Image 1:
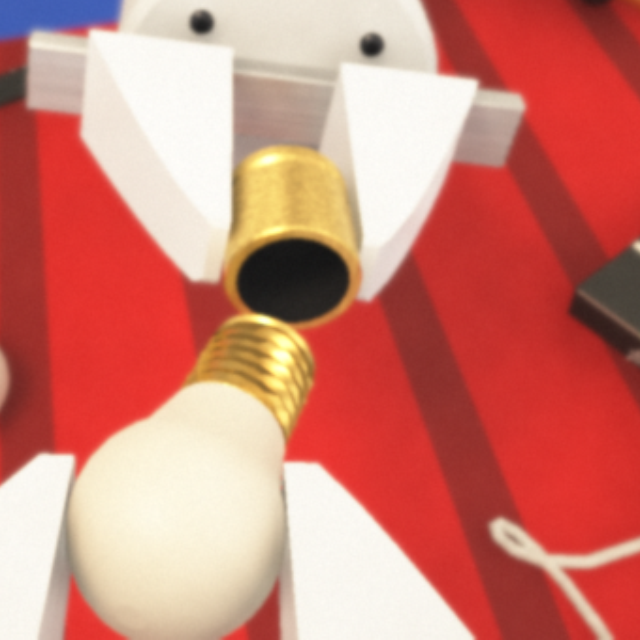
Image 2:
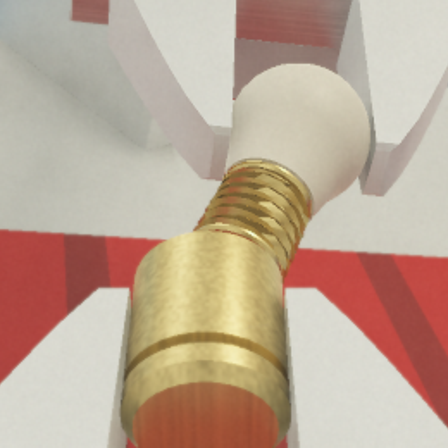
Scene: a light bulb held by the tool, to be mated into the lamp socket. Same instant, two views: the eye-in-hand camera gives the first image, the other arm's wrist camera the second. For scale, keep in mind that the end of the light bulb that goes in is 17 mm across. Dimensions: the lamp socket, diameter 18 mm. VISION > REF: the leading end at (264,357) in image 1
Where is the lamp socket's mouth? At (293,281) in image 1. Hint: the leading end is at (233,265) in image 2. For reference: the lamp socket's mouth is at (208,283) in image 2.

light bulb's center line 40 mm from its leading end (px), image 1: (159,560)
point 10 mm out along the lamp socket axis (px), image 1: (297,326)
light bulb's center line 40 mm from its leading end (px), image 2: (306,118)
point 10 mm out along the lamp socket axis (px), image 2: (209,235)
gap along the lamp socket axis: 10 mm
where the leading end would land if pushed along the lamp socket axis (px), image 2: (233,316)
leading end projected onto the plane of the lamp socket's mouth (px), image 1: (261,310)

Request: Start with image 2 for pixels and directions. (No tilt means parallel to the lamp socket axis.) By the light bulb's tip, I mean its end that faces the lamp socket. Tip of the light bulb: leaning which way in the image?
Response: Left

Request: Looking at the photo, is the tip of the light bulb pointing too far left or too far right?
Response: It's pointing too far left.

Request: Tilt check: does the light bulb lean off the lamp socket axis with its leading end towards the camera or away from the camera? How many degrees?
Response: away, 3°

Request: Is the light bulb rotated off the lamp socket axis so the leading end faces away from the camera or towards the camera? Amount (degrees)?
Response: away, 3°

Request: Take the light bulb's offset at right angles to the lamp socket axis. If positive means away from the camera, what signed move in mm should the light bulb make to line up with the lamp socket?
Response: -7 mm

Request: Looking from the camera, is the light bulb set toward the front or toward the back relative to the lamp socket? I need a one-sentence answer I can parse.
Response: It is set toward the back.

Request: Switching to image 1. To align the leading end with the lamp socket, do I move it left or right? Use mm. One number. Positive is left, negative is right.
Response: -5
